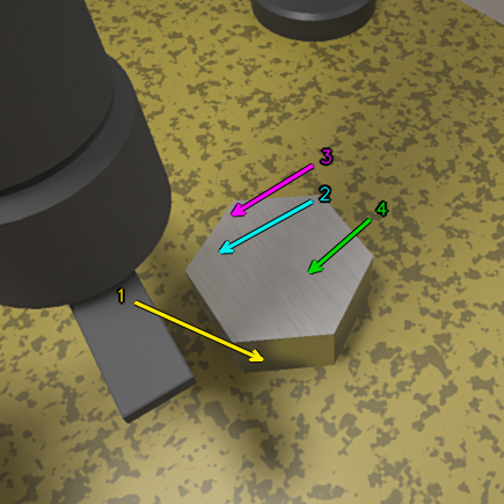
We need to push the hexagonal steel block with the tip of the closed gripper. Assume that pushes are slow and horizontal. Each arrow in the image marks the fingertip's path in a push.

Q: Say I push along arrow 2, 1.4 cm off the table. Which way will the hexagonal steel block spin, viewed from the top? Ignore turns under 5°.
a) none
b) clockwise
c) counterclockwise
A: c
